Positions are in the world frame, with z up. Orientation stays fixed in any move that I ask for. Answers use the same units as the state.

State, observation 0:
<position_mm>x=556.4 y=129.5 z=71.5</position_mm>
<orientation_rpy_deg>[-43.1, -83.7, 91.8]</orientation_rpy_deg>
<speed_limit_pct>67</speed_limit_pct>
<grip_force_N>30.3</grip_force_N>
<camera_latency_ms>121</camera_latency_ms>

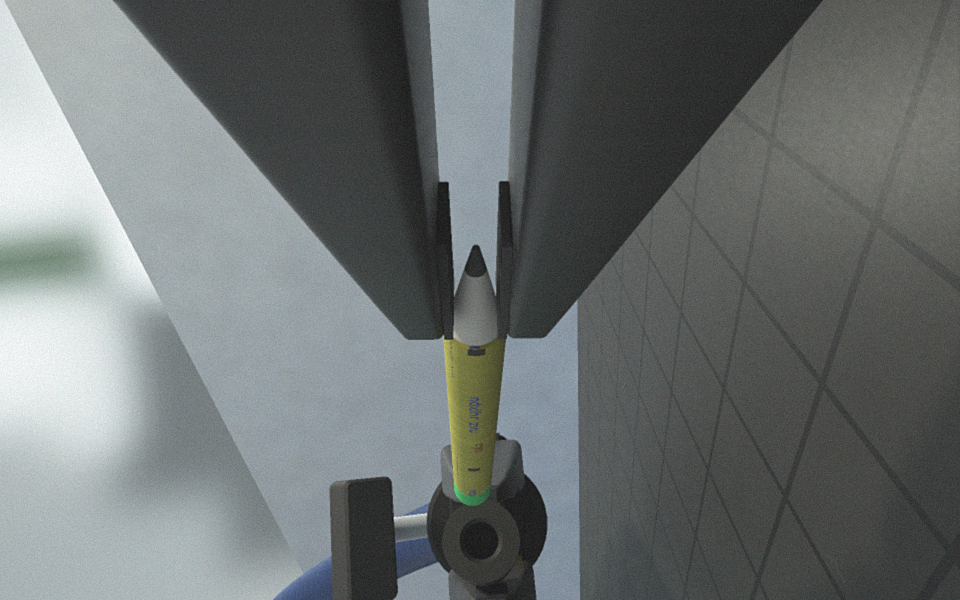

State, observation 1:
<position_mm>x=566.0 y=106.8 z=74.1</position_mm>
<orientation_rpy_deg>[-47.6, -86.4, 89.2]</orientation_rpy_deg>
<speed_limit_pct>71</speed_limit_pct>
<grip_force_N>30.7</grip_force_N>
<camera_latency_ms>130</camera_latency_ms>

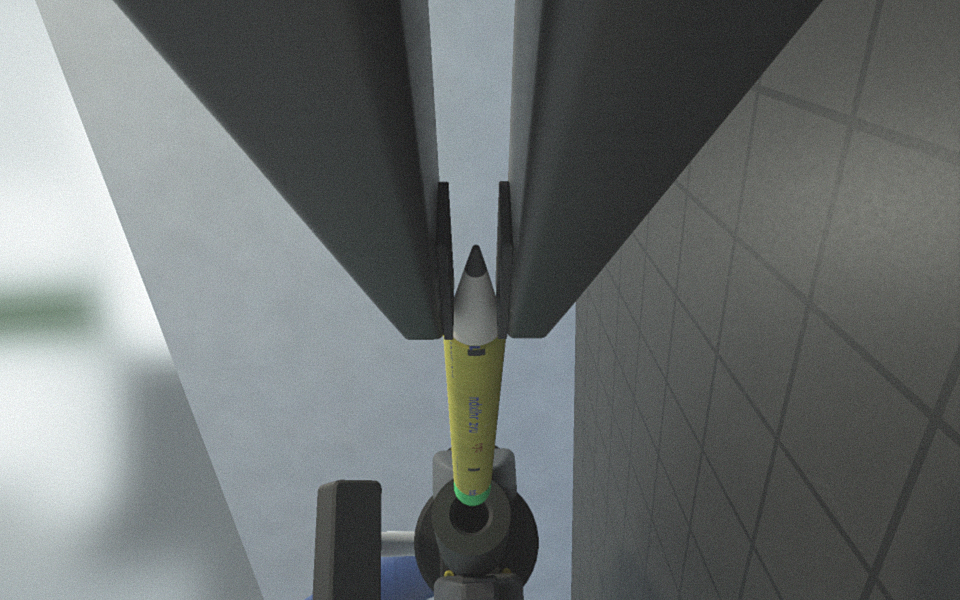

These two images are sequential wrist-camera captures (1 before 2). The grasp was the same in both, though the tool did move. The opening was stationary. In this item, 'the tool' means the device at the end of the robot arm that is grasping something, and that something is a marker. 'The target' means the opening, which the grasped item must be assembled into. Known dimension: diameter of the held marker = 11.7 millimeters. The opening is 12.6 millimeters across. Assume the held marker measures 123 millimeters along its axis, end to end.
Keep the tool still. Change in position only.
x=0.0 y=0.0 z=0.0
